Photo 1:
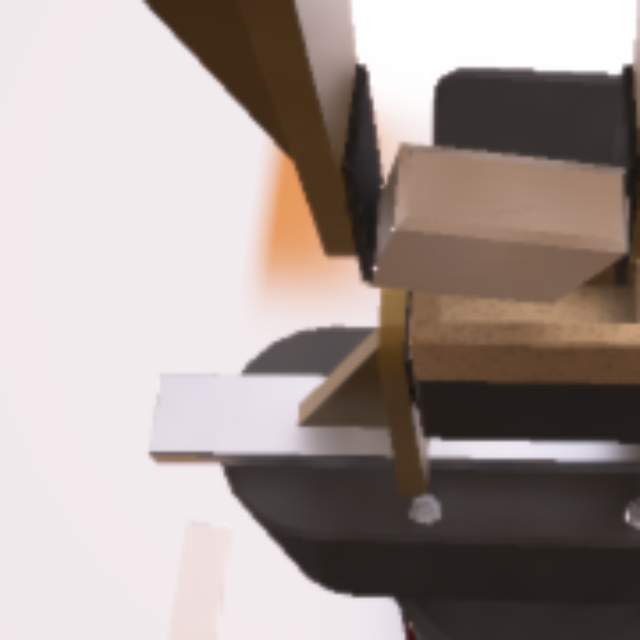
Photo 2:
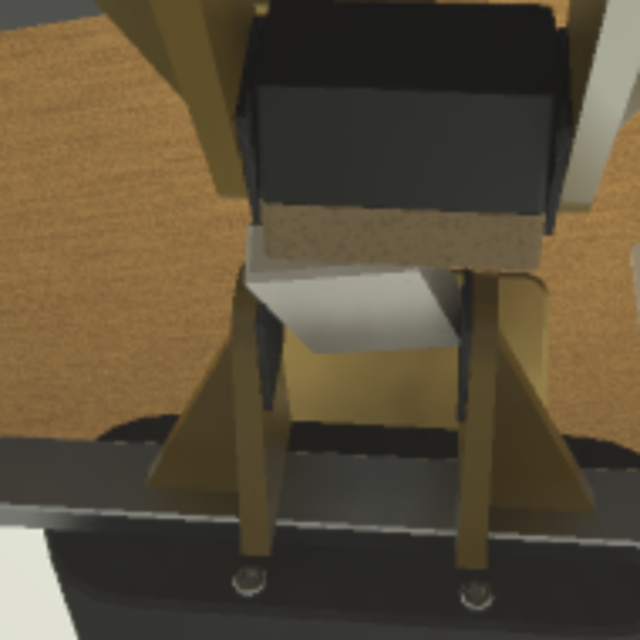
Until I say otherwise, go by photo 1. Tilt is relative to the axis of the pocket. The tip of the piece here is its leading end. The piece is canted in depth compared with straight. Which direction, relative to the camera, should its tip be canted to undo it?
Toward the camera
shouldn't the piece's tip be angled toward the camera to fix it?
yes
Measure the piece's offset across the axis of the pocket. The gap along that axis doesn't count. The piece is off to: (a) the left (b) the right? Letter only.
a
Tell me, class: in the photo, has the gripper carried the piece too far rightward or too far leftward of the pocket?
It has carried it too far leftward.
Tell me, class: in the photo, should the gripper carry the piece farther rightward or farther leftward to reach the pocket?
It should carry it farther rightward.
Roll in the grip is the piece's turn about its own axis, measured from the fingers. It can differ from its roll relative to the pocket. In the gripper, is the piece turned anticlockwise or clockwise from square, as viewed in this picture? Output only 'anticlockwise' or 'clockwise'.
clockwise
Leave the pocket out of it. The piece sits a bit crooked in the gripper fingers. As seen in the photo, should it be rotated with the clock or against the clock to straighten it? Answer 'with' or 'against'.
against
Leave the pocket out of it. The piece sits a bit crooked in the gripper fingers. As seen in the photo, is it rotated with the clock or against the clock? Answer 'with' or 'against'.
with
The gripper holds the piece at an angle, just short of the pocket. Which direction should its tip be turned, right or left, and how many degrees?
Right, 11 degrees
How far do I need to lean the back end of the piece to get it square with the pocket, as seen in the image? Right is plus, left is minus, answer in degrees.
-11°
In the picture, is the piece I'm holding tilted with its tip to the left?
Yes
